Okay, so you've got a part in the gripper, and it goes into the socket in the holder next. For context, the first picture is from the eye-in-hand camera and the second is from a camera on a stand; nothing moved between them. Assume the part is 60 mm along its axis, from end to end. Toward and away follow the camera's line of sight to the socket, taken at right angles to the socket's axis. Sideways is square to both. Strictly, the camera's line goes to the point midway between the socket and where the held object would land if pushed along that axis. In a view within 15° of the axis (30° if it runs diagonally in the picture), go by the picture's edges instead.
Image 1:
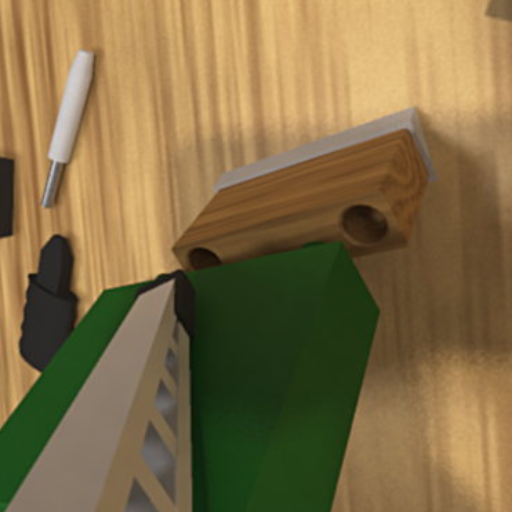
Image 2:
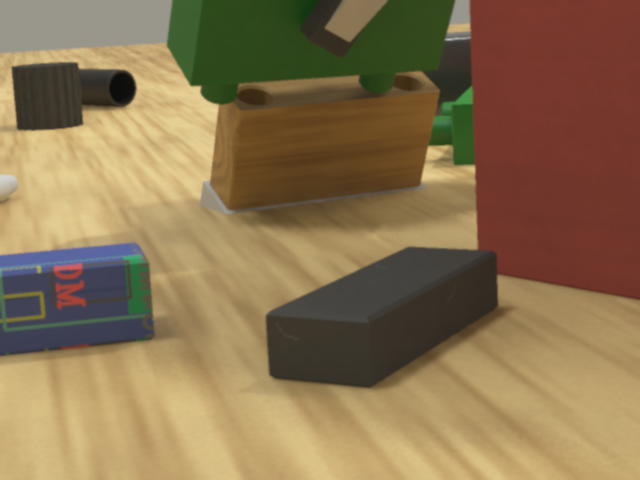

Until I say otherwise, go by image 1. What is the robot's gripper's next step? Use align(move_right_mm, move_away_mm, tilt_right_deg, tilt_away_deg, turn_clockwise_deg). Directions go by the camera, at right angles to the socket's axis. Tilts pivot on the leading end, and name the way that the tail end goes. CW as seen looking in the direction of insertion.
align(3.8, -9.8, -4, -2, -2)
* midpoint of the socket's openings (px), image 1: (276, 247)
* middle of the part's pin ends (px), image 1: (240, 271)
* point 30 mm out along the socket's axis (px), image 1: (216, 347)
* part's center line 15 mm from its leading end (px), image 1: (214, 321)
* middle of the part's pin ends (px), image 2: (298, 90)
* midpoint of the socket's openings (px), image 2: (332, 88)
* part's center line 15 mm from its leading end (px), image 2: (309, 33)
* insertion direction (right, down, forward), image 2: [-0.14, 0.83, 0.54]
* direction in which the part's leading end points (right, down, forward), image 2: [-0.17, 0.78, 0.60]
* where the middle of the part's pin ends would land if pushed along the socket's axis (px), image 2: (297, 97)
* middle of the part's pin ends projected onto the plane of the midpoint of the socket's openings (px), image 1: (243, 266)
